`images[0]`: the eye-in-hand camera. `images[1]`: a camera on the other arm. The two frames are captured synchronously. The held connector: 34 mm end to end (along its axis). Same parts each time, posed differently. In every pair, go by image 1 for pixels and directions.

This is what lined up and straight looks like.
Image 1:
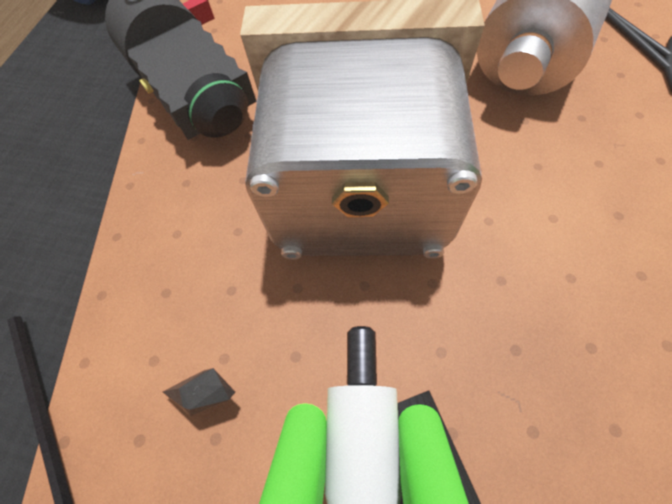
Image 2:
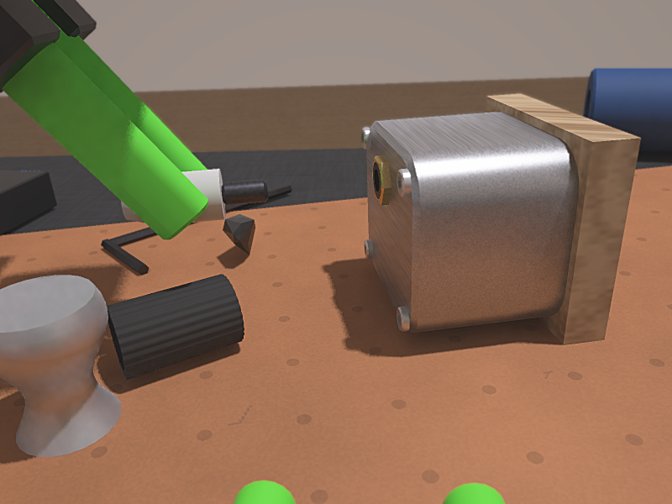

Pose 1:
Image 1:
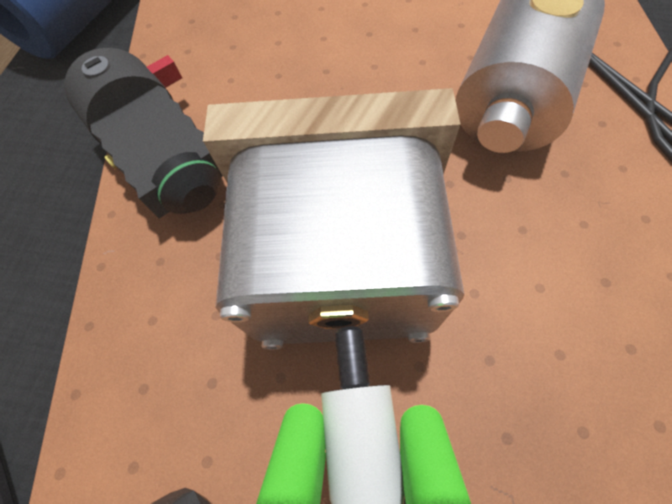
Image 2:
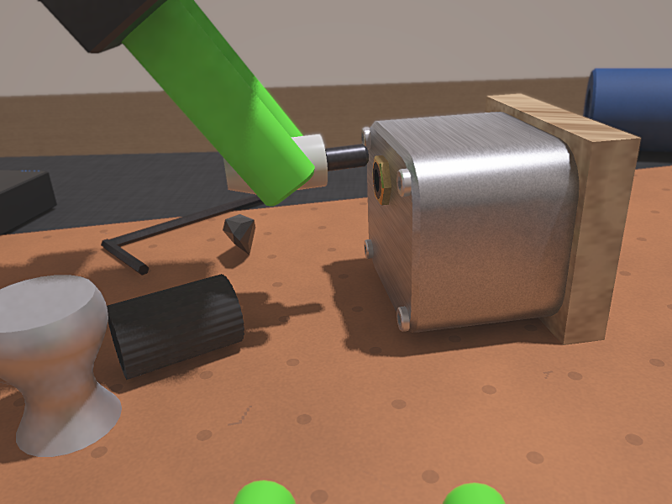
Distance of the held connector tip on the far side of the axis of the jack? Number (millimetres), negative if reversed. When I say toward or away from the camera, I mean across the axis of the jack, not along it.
-7.6

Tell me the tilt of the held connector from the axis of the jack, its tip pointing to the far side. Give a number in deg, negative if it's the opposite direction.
-1.2
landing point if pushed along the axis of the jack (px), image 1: [347, 313]
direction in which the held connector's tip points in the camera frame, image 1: [-0.11, -0.92, 0.38]
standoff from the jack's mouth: 2.9 mm

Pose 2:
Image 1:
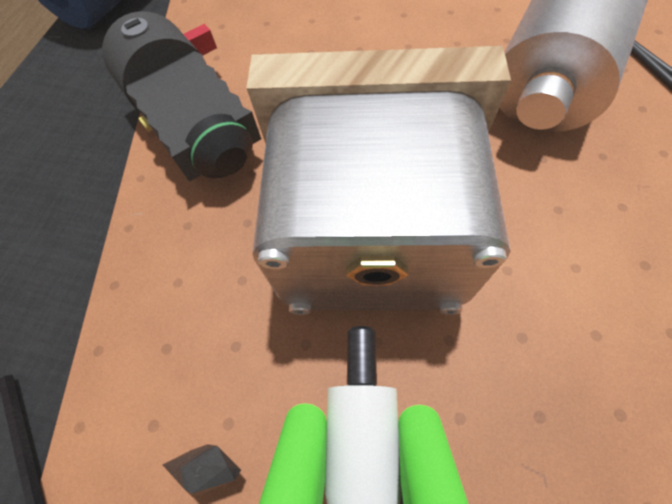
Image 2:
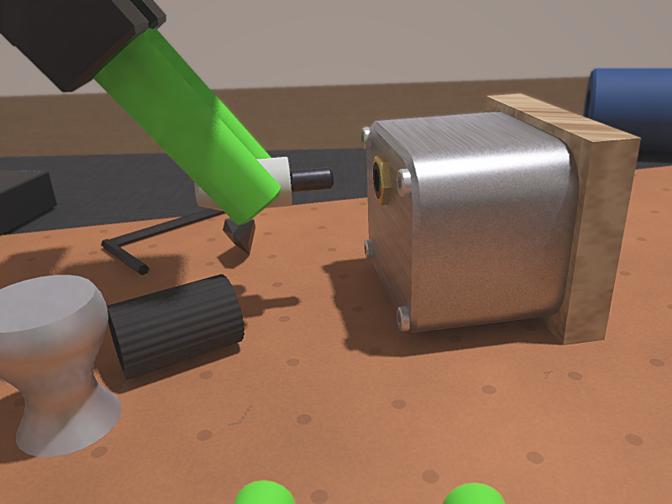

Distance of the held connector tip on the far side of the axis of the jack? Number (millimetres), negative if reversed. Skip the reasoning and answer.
-0.8

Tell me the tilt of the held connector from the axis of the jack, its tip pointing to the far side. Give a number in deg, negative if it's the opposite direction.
0.0
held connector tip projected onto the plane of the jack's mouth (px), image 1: [360, 275]
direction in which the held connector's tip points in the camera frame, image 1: [0.01, -0.91, 0.42]
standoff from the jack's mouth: 10.8 mm
